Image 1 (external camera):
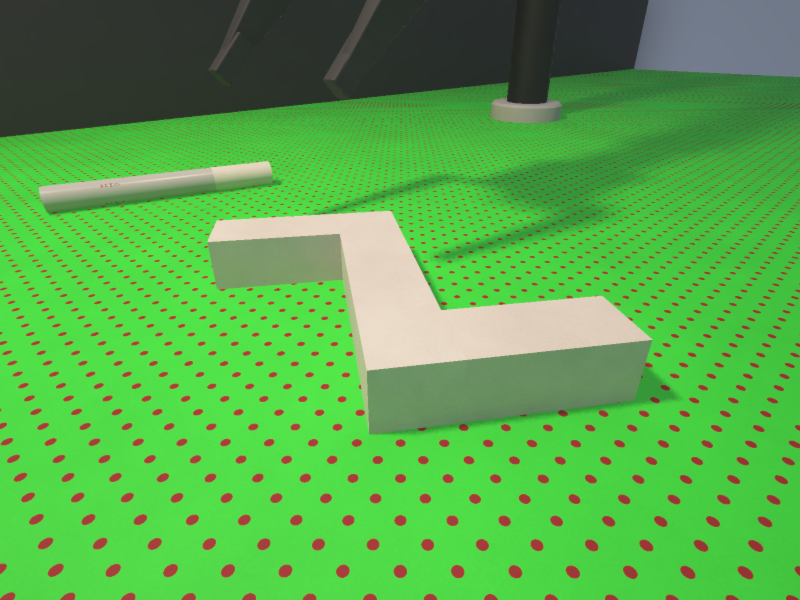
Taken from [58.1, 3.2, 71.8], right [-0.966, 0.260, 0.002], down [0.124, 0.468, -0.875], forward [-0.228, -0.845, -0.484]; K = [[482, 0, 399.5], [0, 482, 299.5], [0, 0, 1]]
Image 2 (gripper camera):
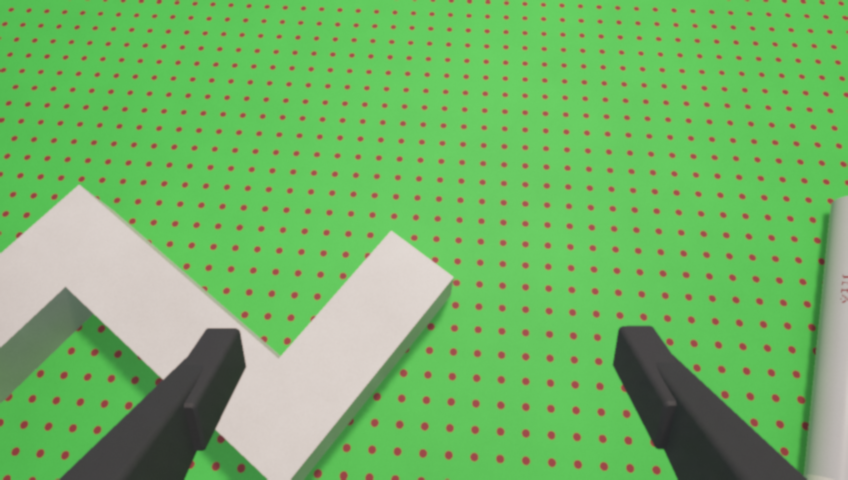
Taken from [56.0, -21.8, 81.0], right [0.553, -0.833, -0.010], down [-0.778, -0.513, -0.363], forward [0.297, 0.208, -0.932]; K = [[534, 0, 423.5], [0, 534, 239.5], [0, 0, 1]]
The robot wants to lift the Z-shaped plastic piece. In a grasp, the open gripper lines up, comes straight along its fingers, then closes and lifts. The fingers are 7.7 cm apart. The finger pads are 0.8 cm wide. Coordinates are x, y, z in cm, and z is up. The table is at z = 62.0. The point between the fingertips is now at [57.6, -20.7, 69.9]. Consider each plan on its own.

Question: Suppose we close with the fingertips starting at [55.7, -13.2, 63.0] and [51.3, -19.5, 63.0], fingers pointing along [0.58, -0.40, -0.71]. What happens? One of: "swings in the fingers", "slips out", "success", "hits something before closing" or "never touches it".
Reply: hits something before closing

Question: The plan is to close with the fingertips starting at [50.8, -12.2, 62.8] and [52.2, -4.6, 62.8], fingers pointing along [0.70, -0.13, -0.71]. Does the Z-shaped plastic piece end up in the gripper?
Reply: Yes

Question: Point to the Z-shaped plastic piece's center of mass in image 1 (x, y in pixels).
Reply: [382, 292]
